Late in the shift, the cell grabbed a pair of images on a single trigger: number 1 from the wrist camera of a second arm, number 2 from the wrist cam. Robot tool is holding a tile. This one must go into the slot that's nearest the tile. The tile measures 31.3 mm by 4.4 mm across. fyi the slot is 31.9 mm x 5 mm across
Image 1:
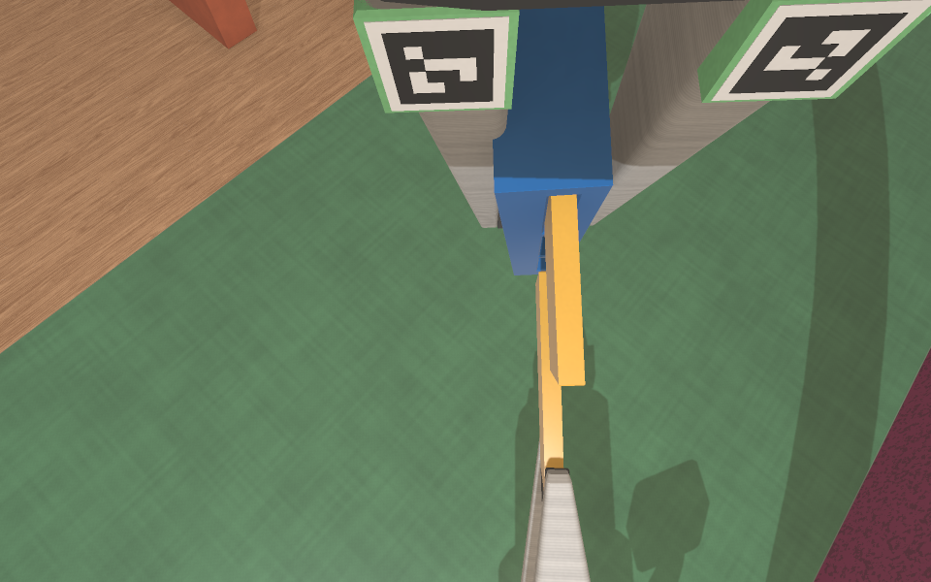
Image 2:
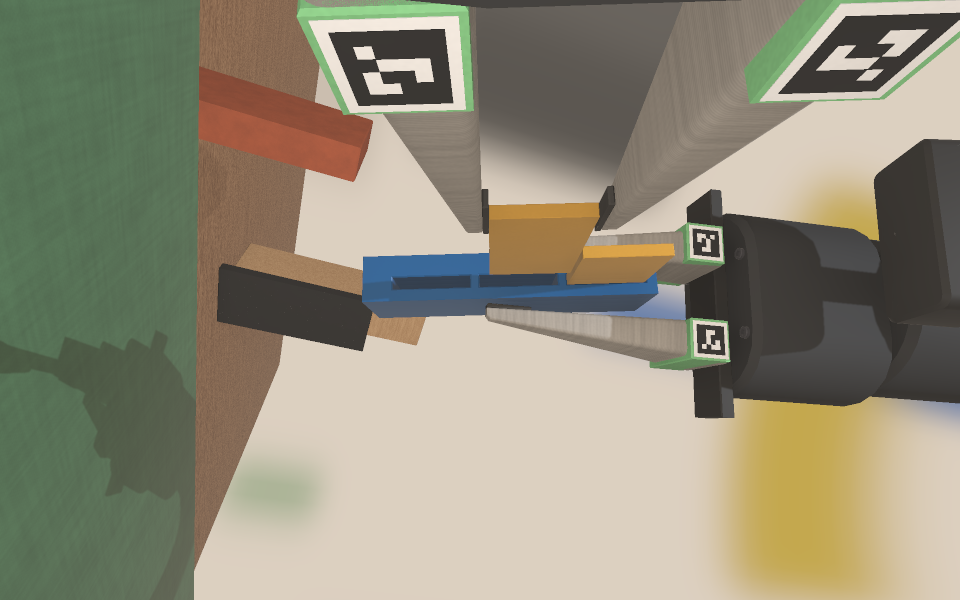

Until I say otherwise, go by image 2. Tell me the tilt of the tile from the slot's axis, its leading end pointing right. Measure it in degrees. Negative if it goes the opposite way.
0.5
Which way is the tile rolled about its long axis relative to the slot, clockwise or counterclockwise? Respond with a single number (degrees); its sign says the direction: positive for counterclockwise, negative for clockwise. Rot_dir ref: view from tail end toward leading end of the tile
-0.5
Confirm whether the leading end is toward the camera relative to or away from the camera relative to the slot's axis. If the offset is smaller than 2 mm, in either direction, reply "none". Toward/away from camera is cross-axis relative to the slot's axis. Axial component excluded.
away
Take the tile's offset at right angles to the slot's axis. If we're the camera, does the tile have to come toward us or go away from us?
toward us
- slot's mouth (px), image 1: (550, 247)
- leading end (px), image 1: (545, 277)
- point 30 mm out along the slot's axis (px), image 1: (554, 355)
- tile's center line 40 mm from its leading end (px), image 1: (549, 428)
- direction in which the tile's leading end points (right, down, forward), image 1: [-0.02, -1.00, 0.07]
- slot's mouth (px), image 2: (518, 279)
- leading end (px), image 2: (529, 268)
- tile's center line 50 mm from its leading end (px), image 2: (542, 216)
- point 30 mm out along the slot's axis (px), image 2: (523, 256)
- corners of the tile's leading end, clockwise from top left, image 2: (489, 264), (569, 262), (570, 273), (489, 274)
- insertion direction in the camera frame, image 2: [0.02, 0.22, 0.97]
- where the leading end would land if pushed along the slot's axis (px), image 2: (527, 274)
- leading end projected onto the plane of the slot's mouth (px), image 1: (543, 245)
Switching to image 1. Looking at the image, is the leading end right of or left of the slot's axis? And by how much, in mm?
left, 2 mm
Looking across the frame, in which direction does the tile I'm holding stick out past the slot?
To the left.
